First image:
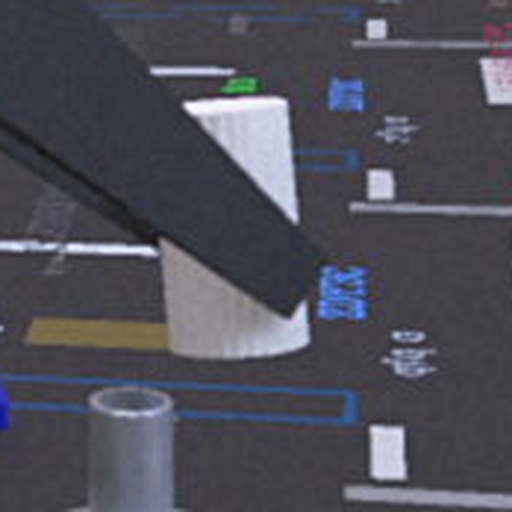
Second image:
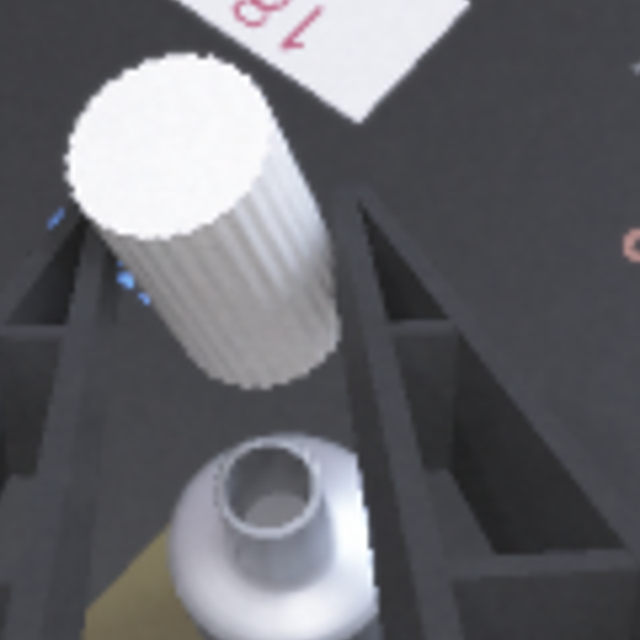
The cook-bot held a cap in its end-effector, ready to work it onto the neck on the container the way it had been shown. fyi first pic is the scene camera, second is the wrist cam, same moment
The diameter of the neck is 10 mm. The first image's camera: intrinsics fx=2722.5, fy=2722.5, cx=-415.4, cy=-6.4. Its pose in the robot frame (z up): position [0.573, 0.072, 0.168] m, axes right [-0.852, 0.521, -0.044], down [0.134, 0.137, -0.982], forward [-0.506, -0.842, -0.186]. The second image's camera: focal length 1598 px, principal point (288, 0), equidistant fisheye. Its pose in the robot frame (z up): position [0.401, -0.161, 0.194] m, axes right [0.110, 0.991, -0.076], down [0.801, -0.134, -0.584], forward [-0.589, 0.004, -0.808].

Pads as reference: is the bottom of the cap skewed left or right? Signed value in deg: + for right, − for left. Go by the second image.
16

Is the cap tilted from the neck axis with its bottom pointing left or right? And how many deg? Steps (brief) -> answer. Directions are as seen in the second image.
Bottom at (264, 306)
30 mm back along its center line: (167, 144)
If it were straight, that would be at (230, 144)
The difference has a component of 61.5 px left
At about 12.78 px/mm, that's 61.5 / 12.78 = 4.8 mm
Its top leans asin(4.8 / 30) = 9° that way, so its bottom points right
Final answer: Right, 9°

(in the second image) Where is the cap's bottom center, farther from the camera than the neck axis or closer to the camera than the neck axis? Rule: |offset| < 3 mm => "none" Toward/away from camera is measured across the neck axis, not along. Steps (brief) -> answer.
The second image: bottom at (264, 306), neck at (268, 487)
The first image: bottom at (239, 345), neck at (130, 400)
Let g be the gap along the axis, d the offset away from the second image's camera, and s the offset to the right in the second image
s ≈ 3.6 mm
In the second image it looks 16.5 mm out along the axis: 0.33 g + 0.94 d - 0.03 s = 16.5
In the first image it looks 7.1 mm out along the axis: 0.94 g + 0.25 d - 0.22 s = 7.1
Solving: g = 4.1 mm, d = 16.2 mm
Final answer: Farther

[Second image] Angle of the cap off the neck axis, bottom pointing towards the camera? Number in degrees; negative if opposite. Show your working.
Bottom at (264, 306)
30 mm back along its center line: (167, 144)
If it were straight, that would be at (230, 144)
The difference has a component of 17.3 px farther from the camera
At about 10.89 px/mm, that's 17.3 / 10.89 = 1.6 mm
Its top leans asin(1.6 / 30) = 3° that way, so its bottom points closer to the camera
Final answer: 3
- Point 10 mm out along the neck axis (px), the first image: (130, 322)
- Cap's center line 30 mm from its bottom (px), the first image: (216, 107)
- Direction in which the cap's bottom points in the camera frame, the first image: [0.10, 0.99, 0.03]
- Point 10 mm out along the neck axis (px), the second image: (258, 451)
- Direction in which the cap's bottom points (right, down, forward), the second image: [0.24, 0.58, 0.78]
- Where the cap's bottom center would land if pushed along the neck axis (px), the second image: (268, 324)
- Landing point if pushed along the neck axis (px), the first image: (238, 376)

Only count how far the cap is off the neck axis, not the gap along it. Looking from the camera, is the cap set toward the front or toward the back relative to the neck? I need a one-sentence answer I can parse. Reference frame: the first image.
It is set toward the back.

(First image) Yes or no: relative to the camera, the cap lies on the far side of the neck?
Yes
